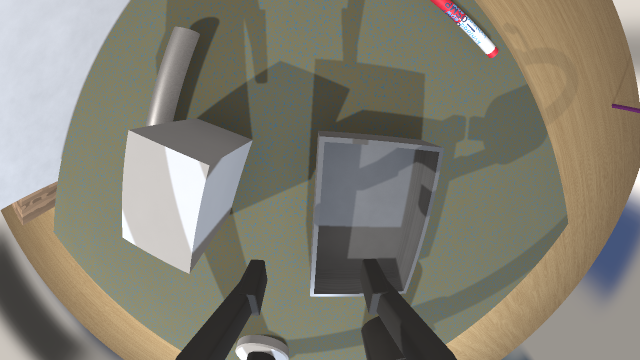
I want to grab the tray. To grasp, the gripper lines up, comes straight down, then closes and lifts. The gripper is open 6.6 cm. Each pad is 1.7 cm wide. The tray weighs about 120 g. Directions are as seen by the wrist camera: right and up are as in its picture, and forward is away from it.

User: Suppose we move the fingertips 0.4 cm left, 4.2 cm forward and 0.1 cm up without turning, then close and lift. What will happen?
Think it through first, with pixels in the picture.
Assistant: Open fingertips: [272, 252] and [348, 251]
Their height above the table: 5.4 cm
Way in: clear.
Between the pads: nothing. They close 0.8 cm short of it.
Answer: The fingers miss it, and close on air.

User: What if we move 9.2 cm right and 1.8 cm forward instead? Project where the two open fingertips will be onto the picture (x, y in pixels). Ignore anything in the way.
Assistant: [389, 260] and [458, 252]

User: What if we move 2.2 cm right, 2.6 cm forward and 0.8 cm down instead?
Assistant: [300, 268] and [381, 265]
